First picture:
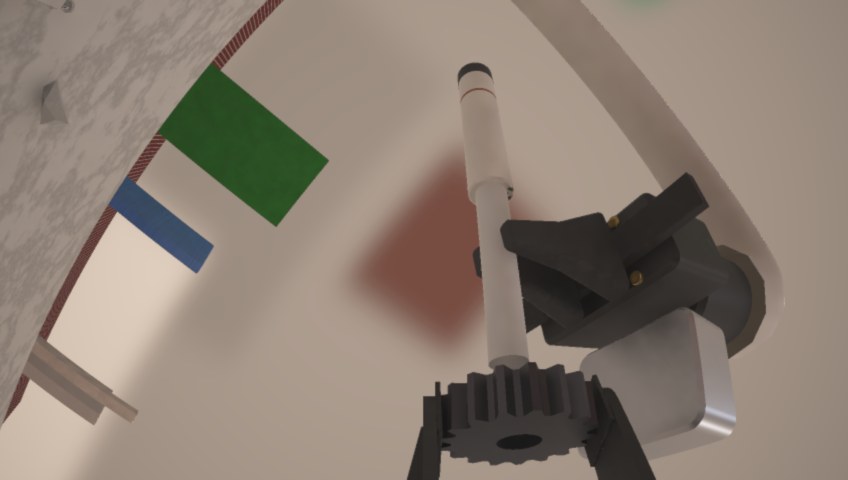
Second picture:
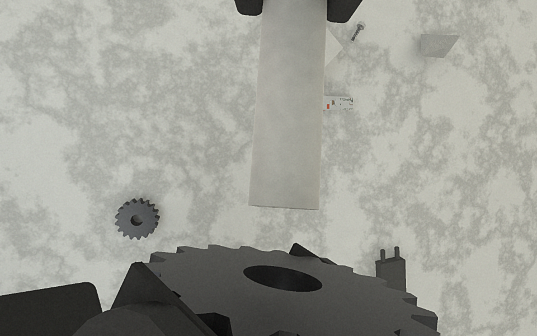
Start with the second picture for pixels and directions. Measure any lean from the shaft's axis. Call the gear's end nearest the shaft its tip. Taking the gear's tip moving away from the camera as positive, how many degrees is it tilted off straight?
-4°
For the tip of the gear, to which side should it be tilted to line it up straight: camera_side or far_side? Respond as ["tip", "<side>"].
["tip", "far_side"]
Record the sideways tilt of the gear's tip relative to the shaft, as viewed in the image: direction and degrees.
Right, 5°
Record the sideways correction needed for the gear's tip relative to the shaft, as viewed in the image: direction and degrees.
Left, 5°
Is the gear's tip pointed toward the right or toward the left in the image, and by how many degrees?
Toward the right, 5°
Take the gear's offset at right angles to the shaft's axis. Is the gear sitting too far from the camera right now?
No
